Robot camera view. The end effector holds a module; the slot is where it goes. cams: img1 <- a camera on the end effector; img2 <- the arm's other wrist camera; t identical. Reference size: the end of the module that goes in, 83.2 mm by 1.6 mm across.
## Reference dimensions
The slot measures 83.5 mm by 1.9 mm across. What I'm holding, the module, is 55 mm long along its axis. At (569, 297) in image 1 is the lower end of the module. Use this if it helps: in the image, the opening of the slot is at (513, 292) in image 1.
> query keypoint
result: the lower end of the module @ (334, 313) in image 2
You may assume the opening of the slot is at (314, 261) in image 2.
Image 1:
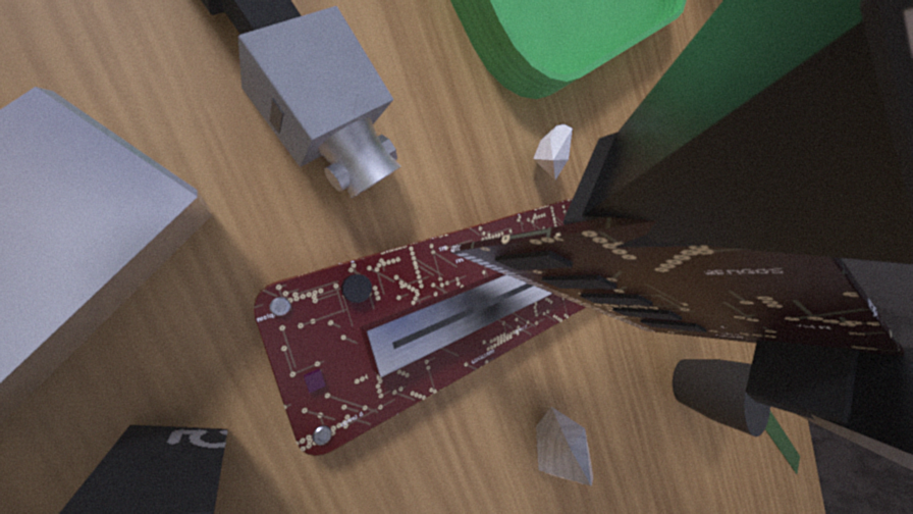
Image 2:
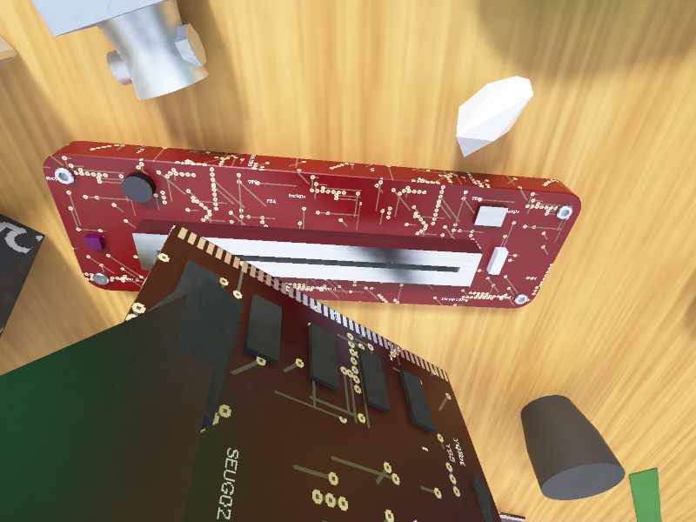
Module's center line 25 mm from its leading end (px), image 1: (663, 301)
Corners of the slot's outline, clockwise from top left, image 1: (397, 339), (590, 255), (591, 260), (399, 346)
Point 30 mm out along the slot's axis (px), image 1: (595, 299)
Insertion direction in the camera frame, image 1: [-0.53, 0.04, 0.85]
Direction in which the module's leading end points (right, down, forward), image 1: [-0.56, 0.08, 0.83]
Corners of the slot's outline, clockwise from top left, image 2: (162, 250), (454, 266), (452, 272), (164, 256)
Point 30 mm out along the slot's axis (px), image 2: (311, 345)
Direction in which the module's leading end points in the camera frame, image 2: [-0.10, -0.58, 0.81]
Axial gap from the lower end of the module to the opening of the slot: 17.1 mm
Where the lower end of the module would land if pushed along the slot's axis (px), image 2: (333, 270)
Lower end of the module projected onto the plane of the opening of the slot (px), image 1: (527, 294)

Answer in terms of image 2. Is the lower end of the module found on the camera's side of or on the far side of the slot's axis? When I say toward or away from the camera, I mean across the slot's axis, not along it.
Far side

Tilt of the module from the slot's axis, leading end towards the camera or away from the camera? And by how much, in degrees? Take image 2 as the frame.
1° away

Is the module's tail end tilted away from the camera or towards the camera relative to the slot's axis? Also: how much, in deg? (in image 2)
1° towards

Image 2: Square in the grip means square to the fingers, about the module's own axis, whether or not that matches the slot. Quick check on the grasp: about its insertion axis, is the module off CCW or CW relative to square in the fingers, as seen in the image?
CCW

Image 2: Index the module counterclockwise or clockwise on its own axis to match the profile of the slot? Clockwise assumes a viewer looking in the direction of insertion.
Counterclockwise

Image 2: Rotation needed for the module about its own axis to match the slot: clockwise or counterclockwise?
Counterclockwise

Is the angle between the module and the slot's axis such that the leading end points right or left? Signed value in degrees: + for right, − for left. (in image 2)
-3

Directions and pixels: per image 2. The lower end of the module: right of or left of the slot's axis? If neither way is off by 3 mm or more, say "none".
Right

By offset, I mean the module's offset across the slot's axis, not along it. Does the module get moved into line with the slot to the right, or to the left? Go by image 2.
left

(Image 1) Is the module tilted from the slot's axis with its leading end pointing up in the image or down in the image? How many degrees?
2° down

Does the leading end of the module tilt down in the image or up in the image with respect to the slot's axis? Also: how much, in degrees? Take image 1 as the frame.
2° down
